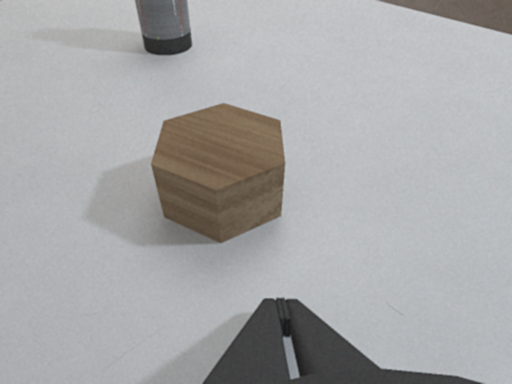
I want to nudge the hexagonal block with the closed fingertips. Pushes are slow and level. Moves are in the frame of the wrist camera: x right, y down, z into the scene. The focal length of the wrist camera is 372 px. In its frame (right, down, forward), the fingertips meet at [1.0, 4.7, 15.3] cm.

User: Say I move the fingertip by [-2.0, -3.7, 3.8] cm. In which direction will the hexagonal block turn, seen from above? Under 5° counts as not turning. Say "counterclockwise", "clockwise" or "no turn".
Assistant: no turn

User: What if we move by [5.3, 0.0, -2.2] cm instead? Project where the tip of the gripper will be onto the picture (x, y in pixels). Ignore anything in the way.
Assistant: [434, 324]
